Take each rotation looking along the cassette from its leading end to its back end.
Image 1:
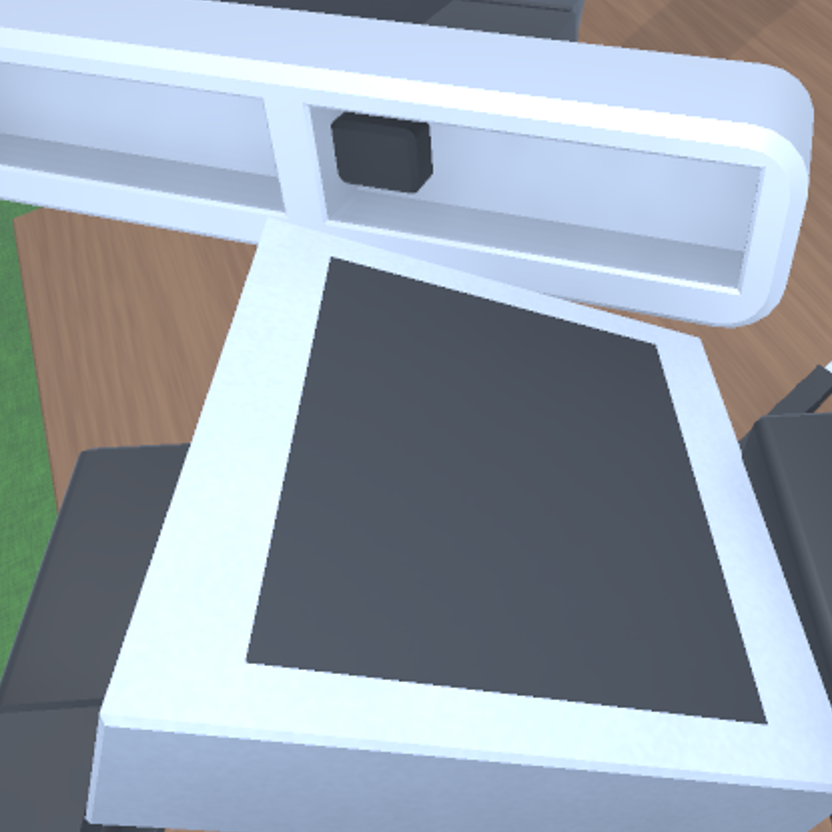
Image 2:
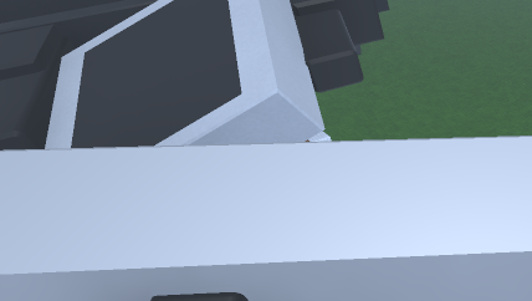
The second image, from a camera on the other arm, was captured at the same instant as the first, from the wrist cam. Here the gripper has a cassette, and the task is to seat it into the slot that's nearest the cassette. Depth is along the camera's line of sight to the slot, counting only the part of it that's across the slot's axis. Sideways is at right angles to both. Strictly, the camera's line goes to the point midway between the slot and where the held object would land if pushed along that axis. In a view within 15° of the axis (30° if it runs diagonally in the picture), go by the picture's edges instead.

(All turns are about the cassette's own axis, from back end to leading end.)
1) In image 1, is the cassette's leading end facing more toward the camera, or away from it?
away
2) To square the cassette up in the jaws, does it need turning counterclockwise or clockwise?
clockwise
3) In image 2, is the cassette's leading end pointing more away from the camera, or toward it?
toward
